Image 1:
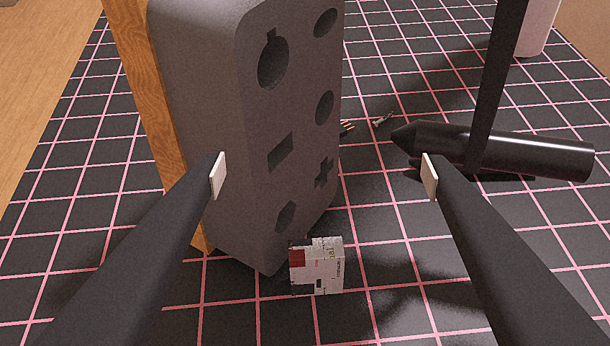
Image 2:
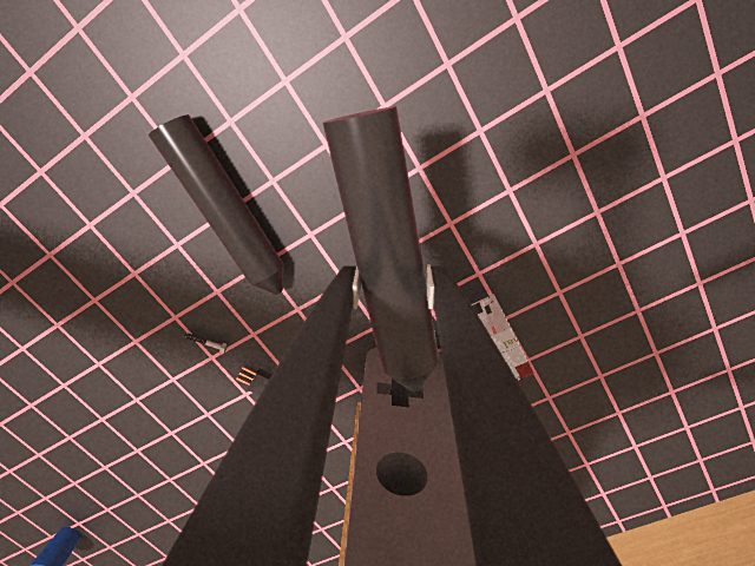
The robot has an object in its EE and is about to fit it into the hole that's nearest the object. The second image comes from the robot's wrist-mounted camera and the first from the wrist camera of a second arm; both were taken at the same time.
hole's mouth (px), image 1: [324, 108]
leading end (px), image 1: [391, 135]
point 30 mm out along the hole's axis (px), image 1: [368, 123]
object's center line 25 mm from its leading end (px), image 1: [435, 141]
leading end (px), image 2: [415, 387]
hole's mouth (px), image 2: [401, 472]
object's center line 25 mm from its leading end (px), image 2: [404, 335]
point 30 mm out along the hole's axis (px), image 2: [411, 421]
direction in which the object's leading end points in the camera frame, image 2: [0.20, 0.89, 0.41]
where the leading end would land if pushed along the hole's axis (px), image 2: [400, 467]
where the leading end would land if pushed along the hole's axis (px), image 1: [325, 111]
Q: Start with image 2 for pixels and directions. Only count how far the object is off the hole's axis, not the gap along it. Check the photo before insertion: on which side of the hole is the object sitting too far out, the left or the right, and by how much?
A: The left, 1 mm
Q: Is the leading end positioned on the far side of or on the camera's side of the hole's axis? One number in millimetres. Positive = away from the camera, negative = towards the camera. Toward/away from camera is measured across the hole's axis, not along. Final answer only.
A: 3
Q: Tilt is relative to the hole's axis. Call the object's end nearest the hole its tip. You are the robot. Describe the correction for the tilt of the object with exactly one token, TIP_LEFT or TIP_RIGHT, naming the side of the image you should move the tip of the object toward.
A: TIP_LEFT
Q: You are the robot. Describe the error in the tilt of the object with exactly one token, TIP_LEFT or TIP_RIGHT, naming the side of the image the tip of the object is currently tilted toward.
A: TIP_RIGHT
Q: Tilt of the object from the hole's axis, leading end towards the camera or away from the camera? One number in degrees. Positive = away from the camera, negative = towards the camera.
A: 4
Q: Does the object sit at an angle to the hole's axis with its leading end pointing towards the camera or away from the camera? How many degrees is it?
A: 4° away
